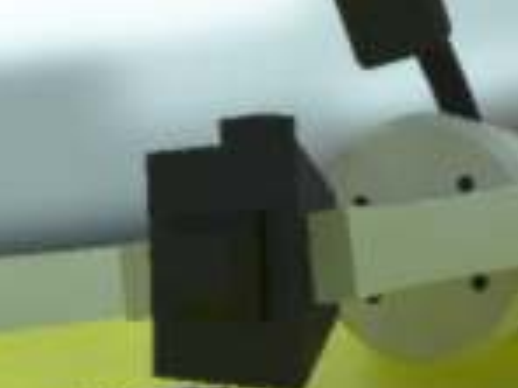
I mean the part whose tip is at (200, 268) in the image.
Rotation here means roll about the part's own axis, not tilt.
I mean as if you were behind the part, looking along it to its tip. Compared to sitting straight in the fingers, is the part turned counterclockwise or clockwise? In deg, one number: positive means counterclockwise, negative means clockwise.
6
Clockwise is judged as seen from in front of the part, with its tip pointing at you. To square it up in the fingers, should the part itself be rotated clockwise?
no
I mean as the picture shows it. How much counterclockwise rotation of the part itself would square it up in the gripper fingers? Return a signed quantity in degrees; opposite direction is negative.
6
